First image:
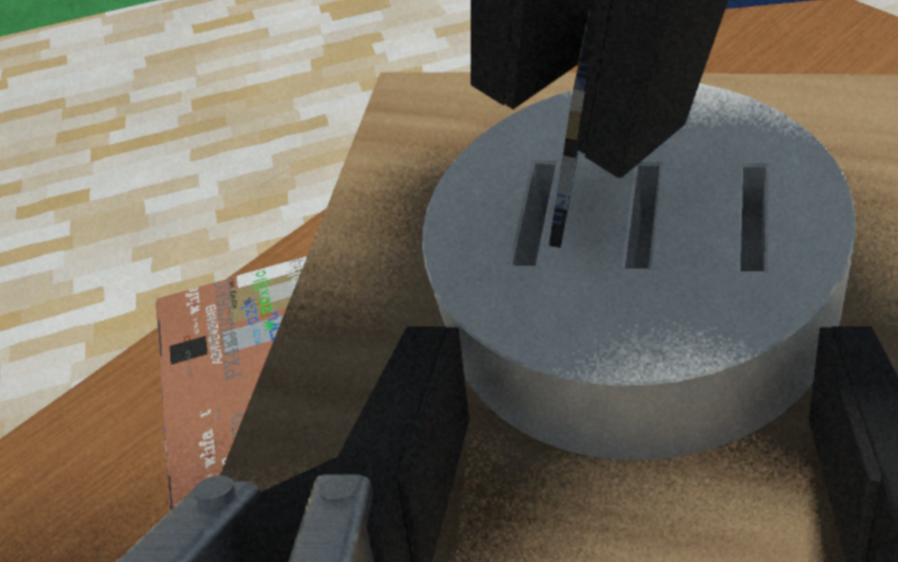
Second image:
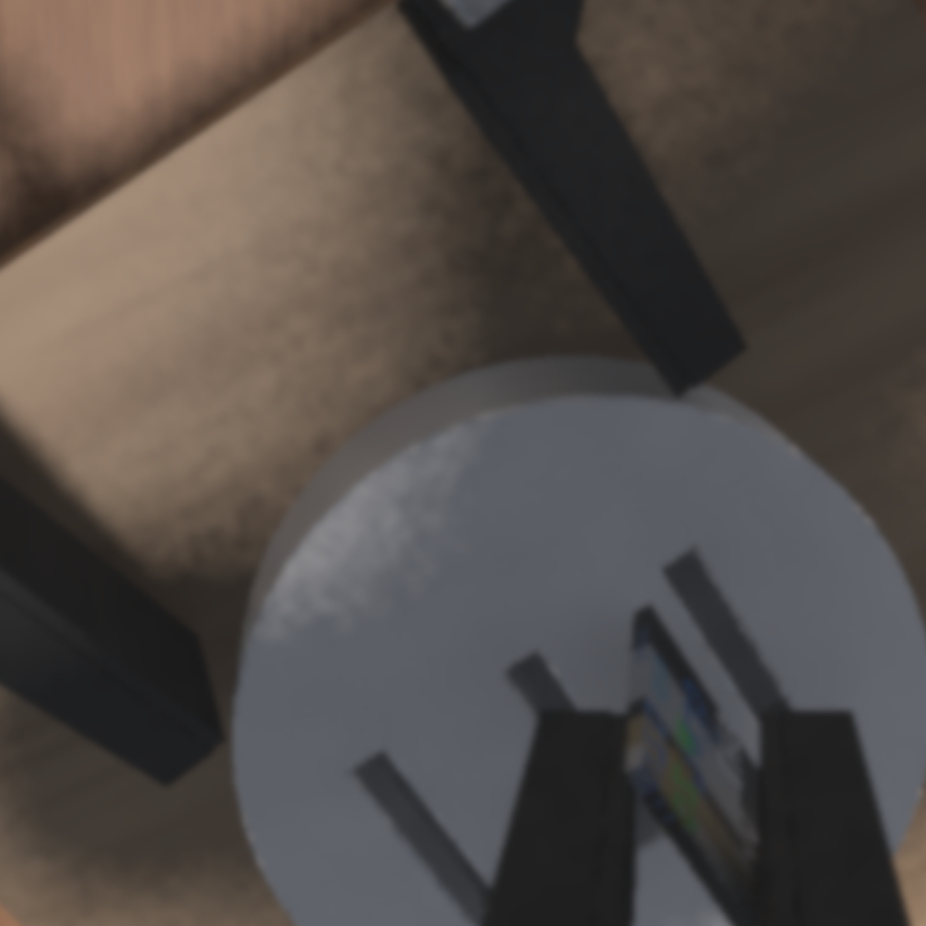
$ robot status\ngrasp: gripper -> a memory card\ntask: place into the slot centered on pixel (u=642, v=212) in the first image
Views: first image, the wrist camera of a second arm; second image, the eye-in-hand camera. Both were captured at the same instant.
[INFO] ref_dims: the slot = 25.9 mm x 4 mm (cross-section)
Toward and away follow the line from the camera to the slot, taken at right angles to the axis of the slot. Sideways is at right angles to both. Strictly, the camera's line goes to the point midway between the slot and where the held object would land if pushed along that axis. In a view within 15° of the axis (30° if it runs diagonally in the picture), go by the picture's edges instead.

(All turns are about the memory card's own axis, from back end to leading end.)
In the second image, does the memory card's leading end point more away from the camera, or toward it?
Away
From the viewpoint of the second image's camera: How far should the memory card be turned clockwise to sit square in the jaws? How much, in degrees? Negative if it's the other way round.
+30
